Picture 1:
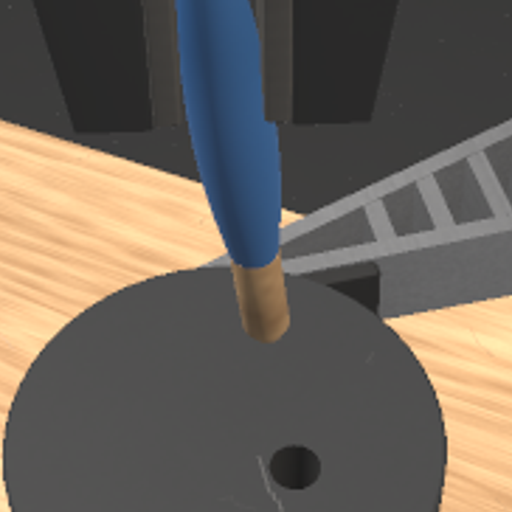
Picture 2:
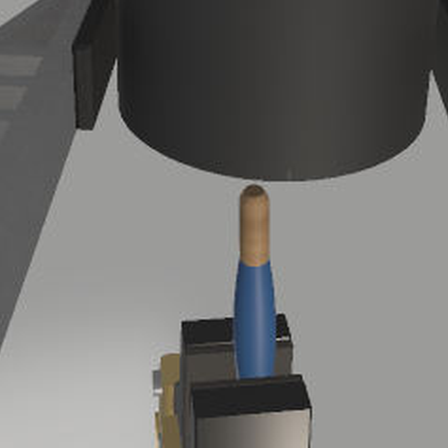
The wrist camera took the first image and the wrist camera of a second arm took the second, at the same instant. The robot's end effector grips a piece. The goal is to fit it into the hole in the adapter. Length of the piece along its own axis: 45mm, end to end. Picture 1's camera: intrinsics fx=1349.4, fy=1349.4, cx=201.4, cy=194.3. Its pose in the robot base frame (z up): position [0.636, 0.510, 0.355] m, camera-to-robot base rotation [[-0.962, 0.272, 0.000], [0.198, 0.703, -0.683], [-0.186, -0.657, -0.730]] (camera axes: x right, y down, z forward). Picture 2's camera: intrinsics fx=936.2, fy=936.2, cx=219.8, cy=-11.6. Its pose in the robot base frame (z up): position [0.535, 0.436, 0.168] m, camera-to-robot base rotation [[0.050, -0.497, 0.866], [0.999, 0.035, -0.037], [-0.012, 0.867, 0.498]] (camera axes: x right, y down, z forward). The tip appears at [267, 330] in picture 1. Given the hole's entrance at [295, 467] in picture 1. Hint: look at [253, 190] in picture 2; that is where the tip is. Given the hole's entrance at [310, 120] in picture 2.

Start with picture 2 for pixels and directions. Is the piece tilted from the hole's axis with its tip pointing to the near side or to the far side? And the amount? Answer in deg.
6° to the near side
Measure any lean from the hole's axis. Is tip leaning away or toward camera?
toward
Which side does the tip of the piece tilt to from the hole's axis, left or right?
left
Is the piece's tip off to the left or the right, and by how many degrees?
The left, 2°
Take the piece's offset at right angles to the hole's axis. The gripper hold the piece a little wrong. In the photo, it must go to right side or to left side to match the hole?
Right side
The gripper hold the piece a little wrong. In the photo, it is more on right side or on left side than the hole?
Left side
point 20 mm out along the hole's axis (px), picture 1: [297, 334]
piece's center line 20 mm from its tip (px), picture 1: [243, 186]
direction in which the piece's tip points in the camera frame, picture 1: [0.13, 0.64, 0.75]
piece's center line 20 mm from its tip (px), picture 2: [254, 297]
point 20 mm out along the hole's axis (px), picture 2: [303, 245]
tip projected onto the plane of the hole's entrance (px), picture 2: [256, 115]
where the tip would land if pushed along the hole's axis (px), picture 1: [268, 406]
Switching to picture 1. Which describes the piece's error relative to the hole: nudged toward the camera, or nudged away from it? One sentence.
It's nudged away from the camera.
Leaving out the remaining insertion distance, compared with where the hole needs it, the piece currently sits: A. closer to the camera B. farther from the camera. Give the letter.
B
